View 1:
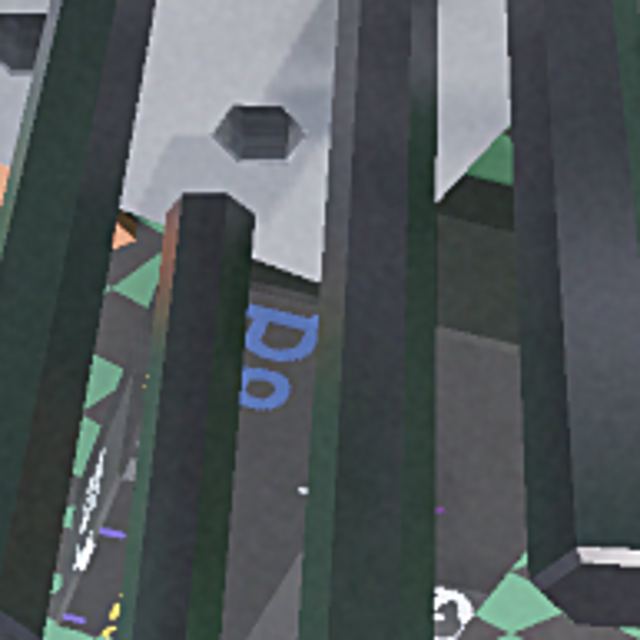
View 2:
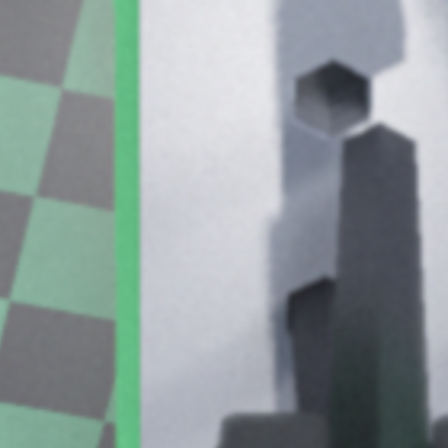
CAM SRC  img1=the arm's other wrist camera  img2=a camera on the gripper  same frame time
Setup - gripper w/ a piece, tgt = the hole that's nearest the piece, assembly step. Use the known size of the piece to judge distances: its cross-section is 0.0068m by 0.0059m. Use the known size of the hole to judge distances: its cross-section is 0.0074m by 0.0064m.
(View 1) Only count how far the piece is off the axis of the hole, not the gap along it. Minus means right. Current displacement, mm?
3 mm
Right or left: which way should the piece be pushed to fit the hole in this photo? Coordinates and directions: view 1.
It should be pushed to the right.
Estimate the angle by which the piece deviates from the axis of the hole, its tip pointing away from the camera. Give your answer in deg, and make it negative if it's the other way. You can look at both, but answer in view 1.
-9
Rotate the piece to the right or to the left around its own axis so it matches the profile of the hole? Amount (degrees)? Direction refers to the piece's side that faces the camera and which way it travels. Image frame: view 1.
right, 2°
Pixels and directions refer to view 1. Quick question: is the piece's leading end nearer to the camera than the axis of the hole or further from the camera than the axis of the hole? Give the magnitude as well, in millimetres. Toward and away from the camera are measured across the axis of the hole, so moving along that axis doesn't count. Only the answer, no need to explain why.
nearer, 1 mm
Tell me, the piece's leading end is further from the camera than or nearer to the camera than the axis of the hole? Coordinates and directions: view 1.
nearer
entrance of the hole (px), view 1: [260, 134]
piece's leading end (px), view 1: [211, 209]
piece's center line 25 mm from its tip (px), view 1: [177, 540]
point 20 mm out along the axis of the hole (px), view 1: [237, 348]
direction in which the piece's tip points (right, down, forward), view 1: [0.11, -0.78, 0.61]
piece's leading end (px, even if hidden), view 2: [379, 158]
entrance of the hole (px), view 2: [332, 100]
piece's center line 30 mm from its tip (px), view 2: [379, 351]
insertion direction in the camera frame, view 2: [-0.06, -0.35, 0.93]
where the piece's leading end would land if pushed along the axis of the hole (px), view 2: [372, 101]
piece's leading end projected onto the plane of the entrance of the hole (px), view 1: [222, 120]
